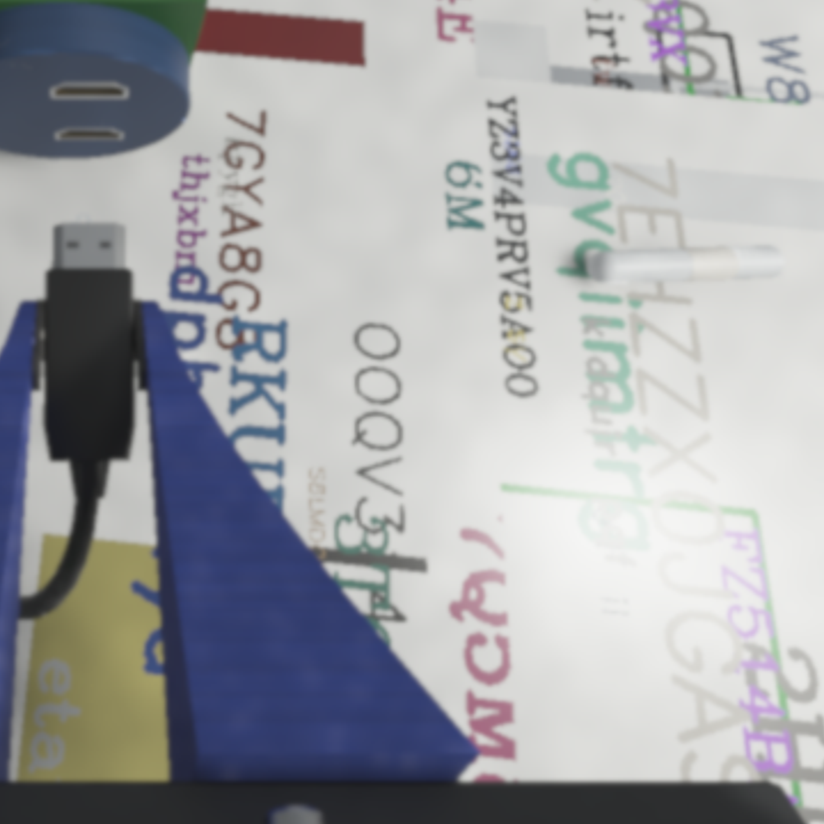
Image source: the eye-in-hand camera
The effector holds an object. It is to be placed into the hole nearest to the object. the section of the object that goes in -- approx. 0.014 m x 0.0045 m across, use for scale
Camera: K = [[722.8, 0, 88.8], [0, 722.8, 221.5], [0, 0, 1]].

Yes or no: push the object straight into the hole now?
Yes. It's lined up and straight, so guide it straight in.
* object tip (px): [89, 226]
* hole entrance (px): [89, 90]
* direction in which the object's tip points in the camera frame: [0.00, -0.96, 0.28]
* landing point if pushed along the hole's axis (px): [89, 90]
